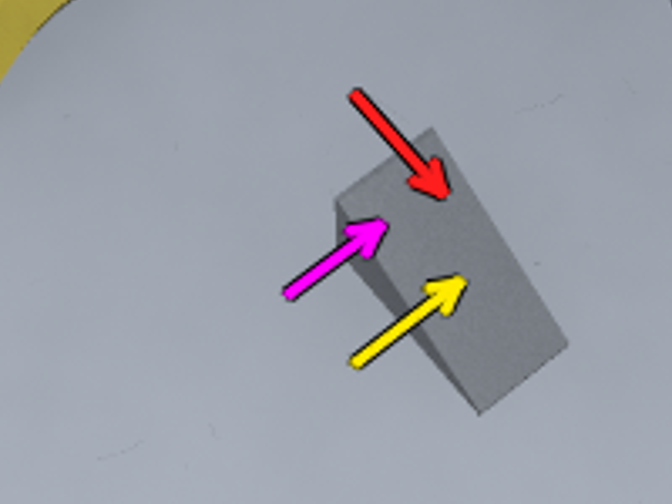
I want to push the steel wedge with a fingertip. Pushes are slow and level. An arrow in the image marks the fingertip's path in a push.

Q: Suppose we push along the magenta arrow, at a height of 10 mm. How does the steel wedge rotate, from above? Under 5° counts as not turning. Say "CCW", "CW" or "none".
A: CW
